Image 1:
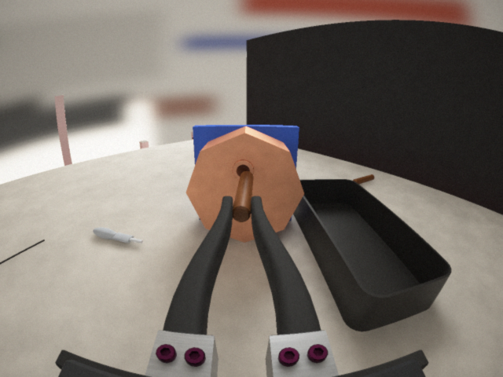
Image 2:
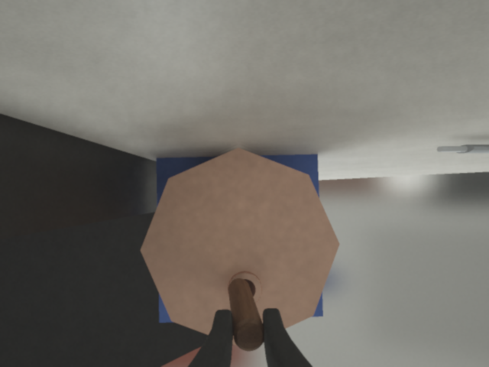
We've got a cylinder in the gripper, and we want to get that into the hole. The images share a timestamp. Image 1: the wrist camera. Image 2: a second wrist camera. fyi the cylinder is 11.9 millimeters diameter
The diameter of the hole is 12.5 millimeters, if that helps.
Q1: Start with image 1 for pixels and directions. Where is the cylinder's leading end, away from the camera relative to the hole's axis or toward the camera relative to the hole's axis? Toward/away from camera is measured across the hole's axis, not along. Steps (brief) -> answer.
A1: Image 1: leading end at (246, 176), hole at (243, 171)
Image 2: leading end at (238, 288), hole at (244, 290)
Let g be the gap along the axis, d the offset away from image 1's camera, and s the offset to the right in image 1
s ≈ 3.7 mm
In image 1 it looks 4.9 mm out along the axis: 0.31 g + 0.95 d - 0.03 s = 4.9
In image 2 it looks -1.2 mm out along the axis: 0.26 g - 0.96 d - 0.12 s = -1.2
Solving: g = 7.5 mm, d = 2.8 mm
So: Away

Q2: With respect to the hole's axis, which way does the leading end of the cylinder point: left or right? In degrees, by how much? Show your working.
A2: Leading end at (246, 176)
50 mm back along its center line: (242, 202)
If it were straight, that would be at (246, 201)
The difference has a component of 3.2 px left
At about 1.44 px/mm, that's 3.2 / 1.44 = 2.2 mm
Its back end leans asin(2.2 / 50) = 3° that way, so its leading end points right
So: 3° right

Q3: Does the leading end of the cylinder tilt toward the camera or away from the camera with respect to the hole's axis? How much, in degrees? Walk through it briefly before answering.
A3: If it were straight, the cylinder would be seen about 20° from end-on
It's seen about 21° from end-on
Its back end leans 21 - 20 = 1° away from the camera, so its leading end points toward the camera
So: 1° toward
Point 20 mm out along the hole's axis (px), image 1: (242, 178)
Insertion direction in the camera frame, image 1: [0.03, -0.38, 0.93]
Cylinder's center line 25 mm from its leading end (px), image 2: (241, 301)
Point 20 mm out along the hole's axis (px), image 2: (246, 300)
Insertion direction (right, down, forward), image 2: [-0.03, 0.03, 1.00]
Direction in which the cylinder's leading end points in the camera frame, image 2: [-0.07, 0.05, 1.00]
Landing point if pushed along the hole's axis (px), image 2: (238, 285)
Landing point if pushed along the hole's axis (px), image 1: (246, 174)
